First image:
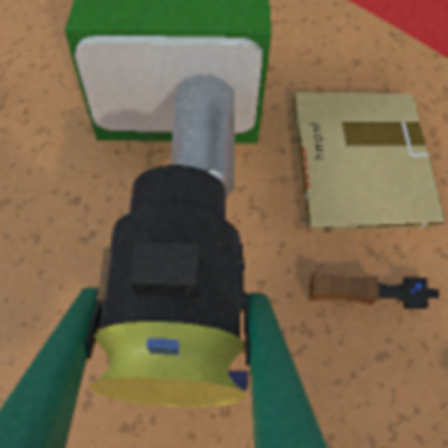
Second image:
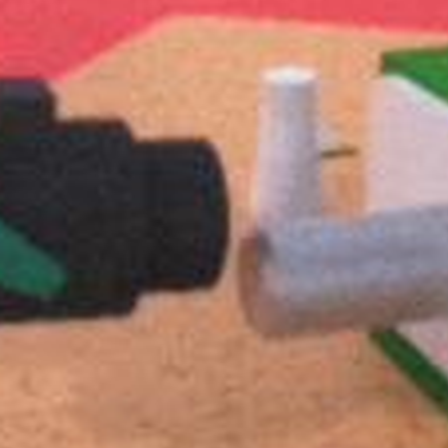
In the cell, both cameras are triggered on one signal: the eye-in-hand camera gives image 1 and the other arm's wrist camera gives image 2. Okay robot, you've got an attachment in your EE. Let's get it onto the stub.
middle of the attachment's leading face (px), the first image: (179,191)
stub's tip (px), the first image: (201,191)
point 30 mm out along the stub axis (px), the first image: (198,277)
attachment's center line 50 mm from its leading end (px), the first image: (169,352)
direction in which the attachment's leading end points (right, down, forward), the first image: [0.01, -0.79, 0.61]
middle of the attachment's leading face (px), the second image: (204,214)
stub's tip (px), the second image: (251,284)
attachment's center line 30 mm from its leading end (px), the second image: (47,221)
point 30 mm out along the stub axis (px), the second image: (95,304)
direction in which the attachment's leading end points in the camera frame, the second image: [0.98, -0.05, 0.21]
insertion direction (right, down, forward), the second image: [0.98, -0.12, 0.18]
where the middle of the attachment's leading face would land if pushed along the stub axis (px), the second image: (240,209)
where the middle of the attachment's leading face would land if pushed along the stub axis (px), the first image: (180,171)

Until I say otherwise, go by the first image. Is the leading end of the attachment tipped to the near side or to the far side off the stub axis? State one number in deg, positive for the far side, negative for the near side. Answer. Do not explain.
4

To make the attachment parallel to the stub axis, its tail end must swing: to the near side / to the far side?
far side

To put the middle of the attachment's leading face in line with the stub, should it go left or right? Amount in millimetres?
right, 7.0 mm

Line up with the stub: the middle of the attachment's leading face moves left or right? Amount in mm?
right, 7.0 mm

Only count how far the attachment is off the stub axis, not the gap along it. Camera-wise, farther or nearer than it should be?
Nearer

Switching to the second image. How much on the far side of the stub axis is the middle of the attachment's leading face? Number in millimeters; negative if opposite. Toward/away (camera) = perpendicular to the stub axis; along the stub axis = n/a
0.9
